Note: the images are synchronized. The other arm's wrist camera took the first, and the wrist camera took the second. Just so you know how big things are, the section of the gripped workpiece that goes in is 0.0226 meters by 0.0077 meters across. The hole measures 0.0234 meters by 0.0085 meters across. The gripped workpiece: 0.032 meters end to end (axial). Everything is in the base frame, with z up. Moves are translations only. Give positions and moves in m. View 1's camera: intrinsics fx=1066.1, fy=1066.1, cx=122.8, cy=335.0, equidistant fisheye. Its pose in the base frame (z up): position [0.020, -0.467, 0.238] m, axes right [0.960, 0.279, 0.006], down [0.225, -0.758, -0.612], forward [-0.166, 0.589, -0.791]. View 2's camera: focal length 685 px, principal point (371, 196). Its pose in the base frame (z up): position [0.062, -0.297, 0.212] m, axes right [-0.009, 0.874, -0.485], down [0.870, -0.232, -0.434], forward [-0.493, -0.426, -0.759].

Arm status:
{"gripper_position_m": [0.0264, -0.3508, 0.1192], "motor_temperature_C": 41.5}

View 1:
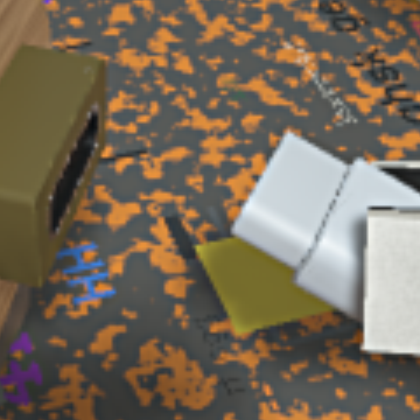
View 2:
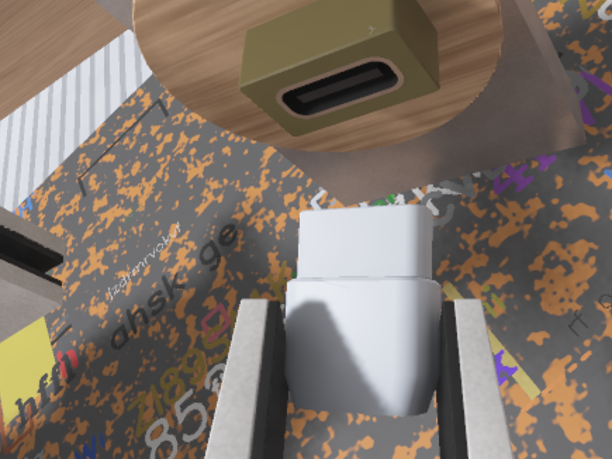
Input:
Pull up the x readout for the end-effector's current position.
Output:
0.0264 m
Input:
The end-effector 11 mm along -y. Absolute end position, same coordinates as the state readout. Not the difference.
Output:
[0.0264, -0.3618, 0.1192]
